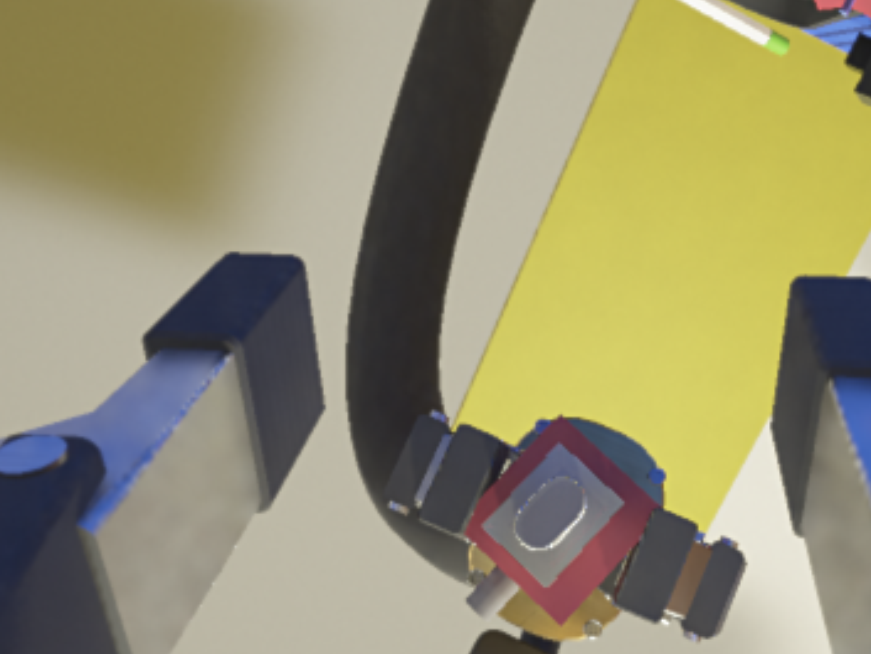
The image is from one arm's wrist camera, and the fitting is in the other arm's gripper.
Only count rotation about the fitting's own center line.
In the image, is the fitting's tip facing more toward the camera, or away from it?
toward
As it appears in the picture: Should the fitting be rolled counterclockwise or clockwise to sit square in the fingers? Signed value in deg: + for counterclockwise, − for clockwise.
20
